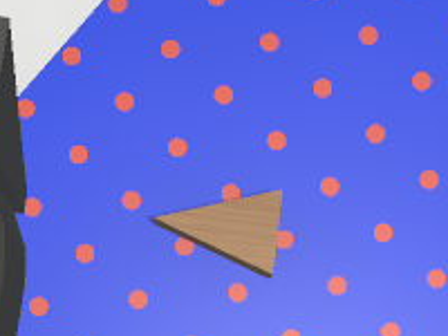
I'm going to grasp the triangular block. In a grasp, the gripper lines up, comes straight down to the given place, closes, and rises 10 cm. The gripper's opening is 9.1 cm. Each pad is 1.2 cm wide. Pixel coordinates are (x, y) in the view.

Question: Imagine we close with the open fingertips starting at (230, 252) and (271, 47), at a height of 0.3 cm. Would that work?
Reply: No
